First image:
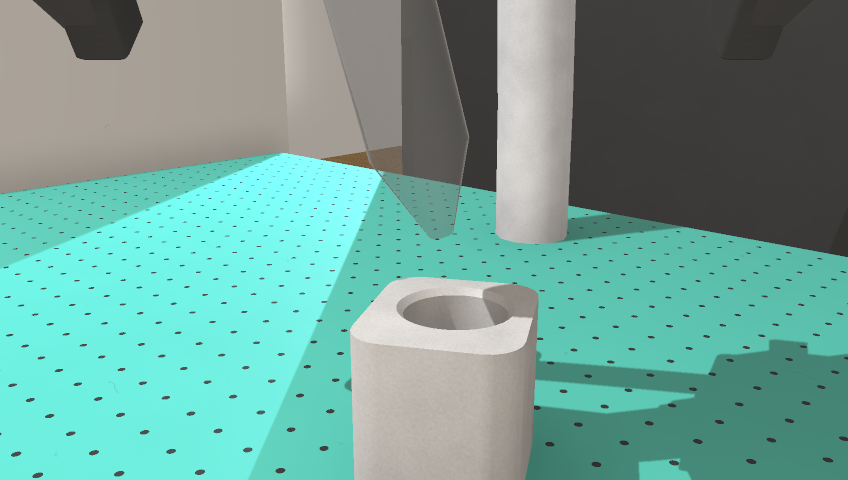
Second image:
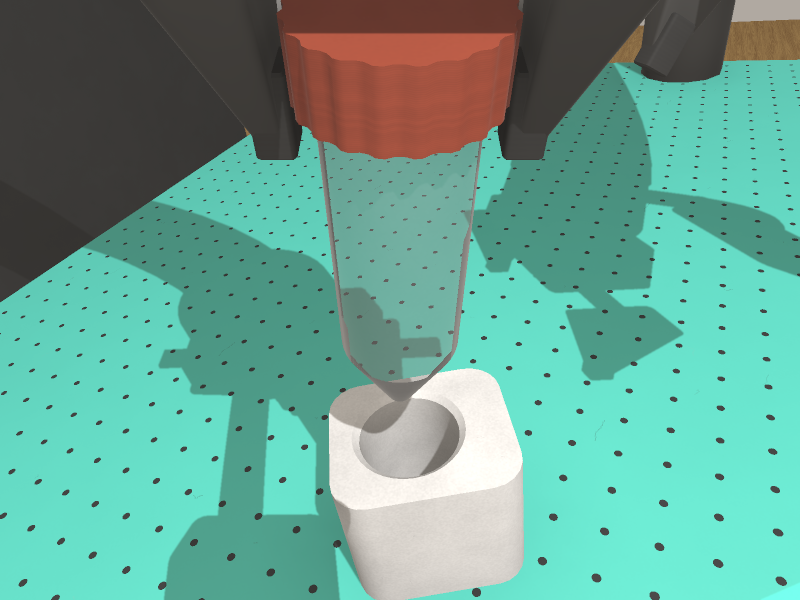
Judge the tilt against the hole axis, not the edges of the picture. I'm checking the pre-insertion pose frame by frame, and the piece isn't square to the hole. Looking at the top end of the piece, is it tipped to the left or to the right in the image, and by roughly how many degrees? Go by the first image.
To the left, about 14.2°
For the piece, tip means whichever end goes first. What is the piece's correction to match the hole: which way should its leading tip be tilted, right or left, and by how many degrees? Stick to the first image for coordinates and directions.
Left, 14.2 degrees
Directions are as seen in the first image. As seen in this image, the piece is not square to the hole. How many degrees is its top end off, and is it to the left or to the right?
14.2 degrees, to the left
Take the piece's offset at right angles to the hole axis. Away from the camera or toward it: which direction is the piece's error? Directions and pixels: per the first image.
Away from the camera.
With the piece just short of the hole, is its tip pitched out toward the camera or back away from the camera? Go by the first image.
Back away from the camera
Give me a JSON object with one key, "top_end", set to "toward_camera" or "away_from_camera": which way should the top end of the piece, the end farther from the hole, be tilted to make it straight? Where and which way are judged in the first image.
{"top_end": "away_from_camera"}
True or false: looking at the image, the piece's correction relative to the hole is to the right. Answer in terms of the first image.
True
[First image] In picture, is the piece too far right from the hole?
No
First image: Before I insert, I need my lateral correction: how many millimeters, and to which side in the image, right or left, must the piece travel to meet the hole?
4.4 mm, right
